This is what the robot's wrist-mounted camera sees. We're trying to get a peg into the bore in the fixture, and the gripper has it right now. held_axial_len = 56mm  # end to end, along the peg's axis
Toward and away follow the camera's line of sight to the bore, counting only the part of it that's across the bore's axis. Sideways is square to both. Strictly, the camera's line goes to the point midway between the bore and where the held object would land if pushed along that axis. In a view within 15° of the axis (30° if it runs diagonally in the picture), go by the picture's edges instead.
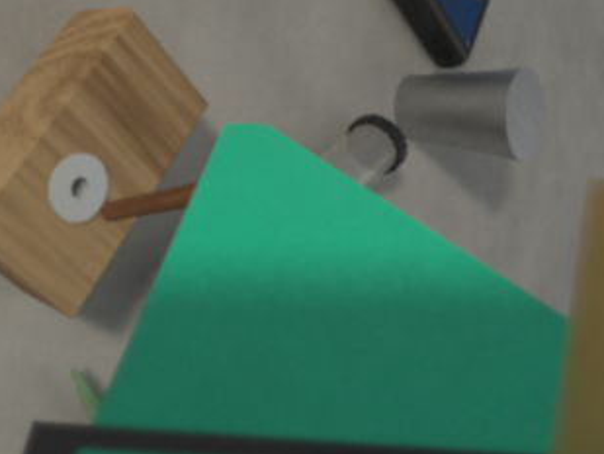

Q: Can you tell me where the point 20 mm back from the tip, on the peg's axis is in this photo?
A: (160, 201)
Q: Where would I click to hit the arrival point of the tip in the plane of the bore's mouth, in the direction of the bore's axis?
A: (74, 201)
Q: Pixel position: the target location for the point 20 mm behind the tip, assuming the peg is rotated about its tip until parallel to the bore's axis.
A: (166, 230)
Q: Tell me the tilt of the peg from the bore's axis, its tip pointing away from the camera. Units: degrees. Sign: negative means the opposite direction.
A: 8
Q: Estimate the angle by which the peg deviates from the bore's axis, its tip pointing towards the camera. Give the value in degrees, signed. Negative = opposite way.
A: -8
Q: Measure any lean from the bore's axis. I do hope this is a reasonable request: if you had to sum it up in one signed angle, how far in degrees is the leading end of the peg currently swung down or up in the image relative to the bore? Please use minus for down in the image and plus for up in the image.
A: -15°
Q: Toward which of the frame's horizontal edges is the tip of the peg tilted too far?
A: Toward the bottom edge
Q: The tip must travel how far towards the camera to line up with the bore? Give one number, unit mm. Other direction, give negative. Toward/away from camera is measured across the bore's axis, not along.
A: 0
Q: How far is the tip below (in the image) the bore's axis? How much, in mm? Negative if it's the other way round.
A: 4
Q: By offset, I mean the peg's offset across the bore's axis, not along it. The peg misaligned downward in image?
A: Yes
